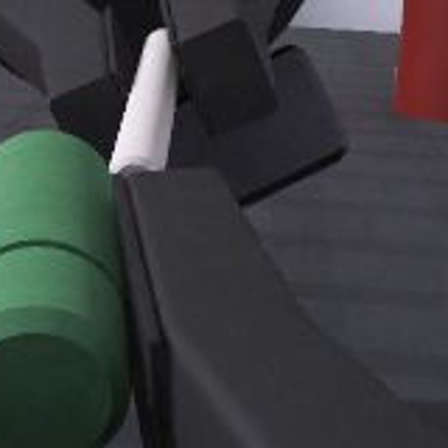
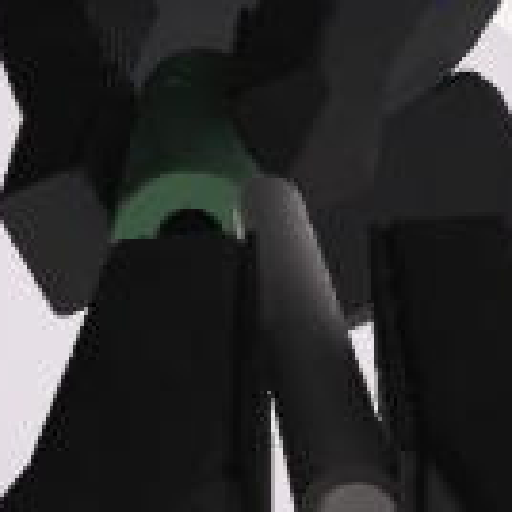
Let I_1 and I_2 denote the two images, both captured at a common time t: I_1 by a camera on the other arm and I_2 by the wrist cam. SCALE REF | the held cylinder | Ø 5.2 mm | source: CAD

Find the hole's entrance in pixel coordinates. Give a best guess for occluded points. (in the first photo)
[44, 196]
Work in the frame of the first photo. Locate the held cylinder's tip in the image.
[133, 184]
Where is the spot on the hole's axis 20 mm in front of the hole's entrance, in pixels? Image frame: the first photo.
[47, 120]
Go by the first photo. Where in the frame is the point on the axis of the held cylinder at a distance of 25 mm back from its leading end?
[149, 115]
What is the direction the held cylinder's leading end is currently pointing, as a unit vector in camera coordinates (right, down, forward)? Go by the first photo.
[-0.12, 0.35, -0.93]
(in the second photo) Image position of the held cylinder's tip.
[268, 208]
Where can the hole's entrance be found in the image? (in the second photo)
[190, 239]
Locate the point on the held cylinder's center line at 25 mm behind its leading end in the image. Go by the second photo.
[295, 305]
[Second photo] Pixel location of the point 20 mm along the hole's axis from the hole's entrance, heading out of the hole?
[181, 344]
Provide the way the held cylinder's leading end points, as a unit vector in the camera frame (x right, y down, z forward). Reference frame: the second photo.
[-0.12, -0.31, 0.94]
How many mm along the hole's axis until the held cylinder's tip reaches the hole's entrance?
7.7 mm
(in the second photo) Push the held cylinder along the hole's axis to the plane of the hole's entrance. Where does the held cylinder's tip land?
[268, 173]
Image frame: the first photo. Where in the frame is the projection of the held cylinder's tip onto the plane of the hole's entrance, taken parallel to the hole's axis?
[137, 217]
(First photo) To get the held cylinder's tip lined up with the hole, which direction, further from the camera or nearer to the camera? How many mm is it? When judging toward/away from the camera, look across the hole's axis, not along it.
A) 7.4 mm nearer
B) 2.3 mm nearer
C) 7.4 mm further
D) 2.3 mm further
B
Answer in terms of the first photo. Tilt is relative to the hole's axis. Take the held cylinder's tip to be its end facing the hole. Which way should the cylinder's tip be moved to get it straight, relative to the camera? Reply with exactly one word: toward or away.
away
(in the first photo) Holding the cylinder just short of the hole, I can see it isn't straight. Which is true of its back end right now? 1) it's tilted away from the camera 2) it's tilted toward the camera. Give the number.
1
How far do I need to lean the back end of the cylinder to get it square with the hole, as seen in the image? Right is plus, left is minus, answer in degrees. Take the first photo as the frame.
-6°
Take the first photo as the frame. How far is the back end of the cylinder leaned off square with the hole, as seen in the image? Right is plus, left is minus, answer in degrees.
6°
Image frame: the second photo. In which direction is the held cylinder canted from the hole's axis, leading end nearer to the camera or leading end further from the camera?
Further
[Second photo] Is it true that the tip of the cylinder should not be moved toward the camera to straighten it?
No
